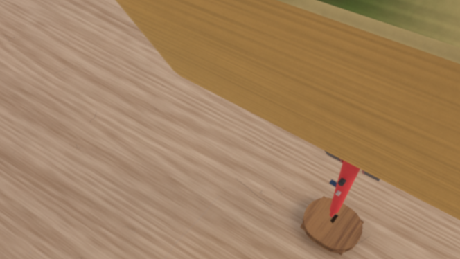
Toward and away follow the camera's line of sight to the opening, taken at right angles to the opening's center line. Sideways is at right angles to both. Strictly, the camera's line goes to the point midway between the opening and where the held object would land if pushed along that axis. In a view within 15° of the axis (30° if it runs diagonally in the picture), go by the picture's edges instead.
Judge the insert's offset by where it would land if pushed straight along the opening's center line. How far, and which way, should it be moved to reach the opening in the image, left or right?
1.6 mm right
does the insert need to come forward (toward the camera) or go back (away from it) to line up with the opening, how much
back, 6.5 mm
